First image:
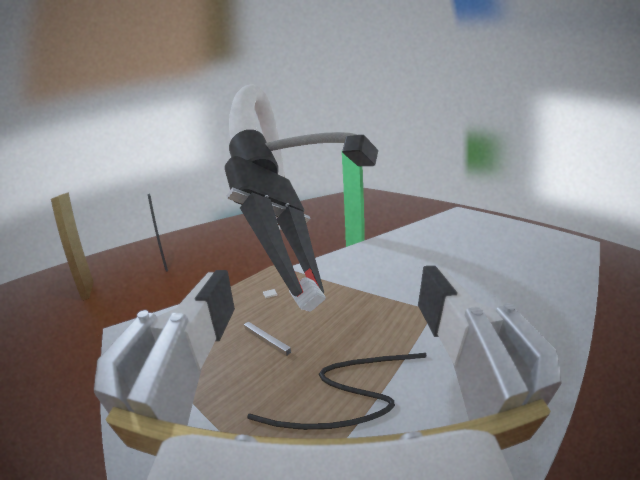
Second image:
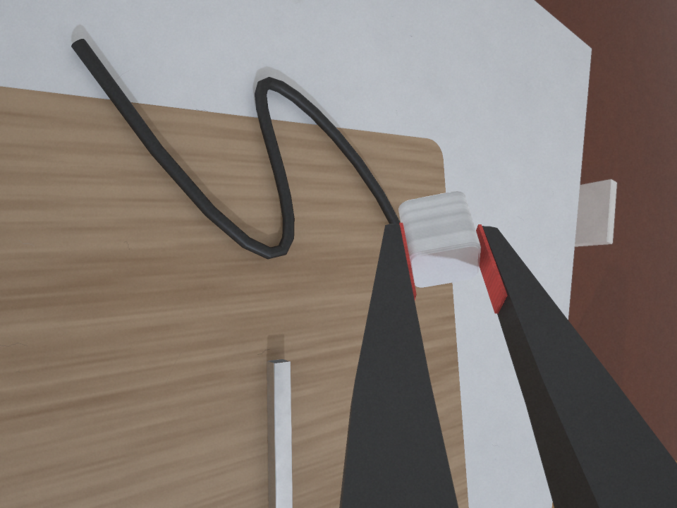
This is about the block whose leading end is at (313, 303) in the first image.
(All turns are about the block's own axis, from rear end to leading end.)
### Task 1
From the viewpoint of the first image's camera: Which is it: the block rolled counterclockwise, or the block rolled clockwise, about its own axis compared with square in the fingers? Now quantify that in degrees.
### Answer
16.0° clockwise
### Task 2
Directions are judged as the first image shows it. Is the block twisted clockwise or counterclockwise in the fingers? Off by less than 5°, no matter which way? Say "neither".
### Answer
Clockwise
